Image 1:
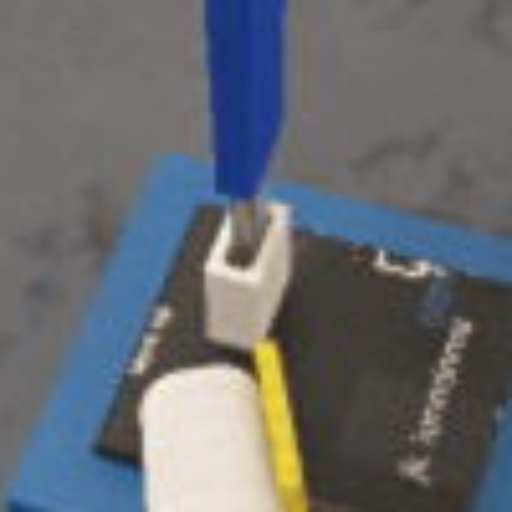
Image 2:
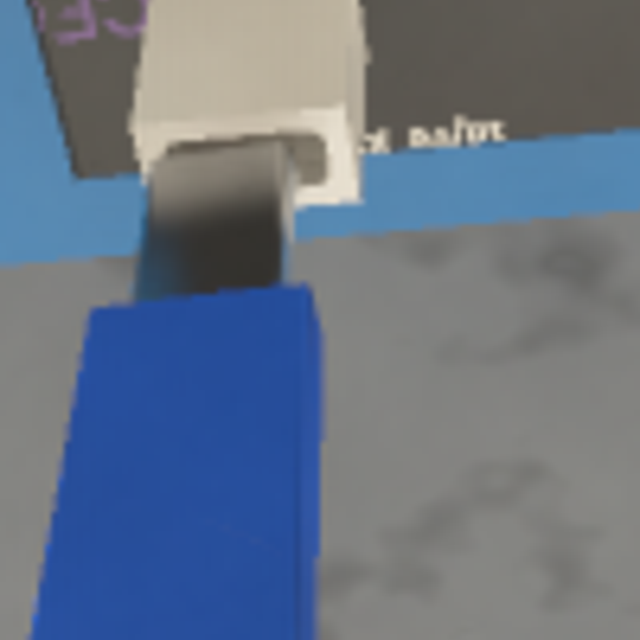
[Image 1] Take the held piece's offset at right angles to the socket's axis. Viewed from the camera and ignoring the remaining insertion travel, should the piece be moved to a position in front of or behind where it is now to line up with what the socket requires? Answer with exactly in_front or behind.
in_front
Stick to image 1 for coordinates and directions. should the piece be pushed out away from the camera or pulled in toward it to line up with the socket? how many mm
pulled in toward the camera, 1.3 mm
